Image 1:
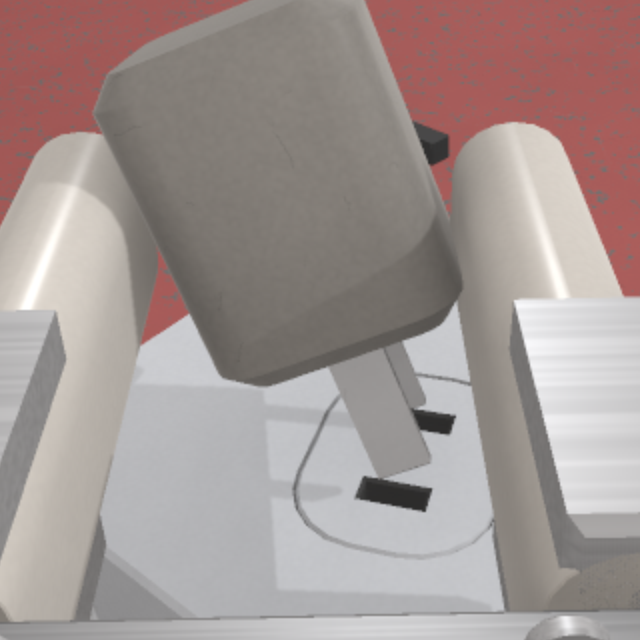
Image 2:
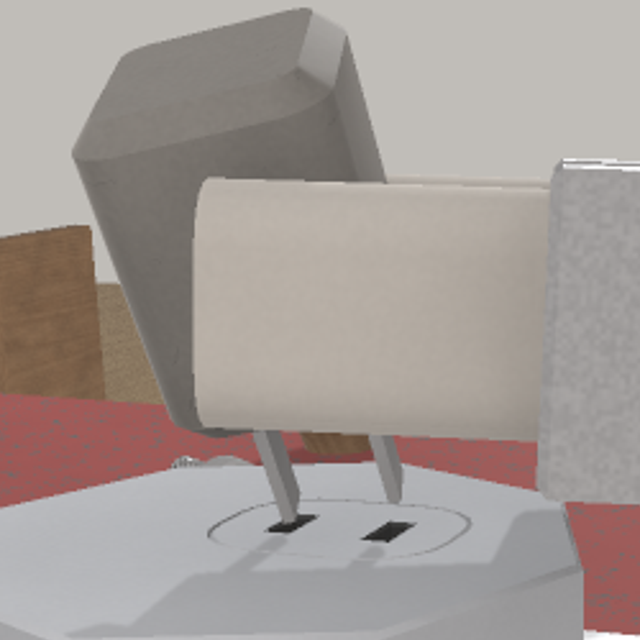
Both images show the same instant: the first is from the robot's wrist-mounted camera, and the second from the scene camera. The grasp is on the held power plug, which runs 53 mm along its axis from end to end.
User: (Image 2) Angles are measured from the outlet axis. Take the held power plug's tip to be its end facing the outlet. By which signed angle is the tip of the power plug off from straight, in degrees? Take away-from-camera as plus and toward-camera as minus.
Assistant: +16°
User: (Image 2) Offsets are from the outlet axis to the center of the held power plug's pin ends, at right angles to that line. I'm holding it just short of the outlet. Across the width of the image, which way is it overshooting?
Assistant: To the right.
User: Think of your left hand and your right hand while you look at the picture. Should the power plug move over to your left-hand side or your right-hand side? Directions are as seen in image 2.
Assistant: It should move over to the left-hand side.
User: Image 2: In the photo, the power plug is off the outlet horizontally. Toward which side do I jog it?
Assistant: The left side
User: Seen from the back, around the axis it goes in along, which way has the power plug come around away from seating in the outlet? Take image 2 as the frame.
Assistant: Counterclockwise
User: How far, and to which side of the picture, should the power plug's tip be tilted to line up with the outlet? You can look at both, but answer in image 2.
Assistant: 13° to the left
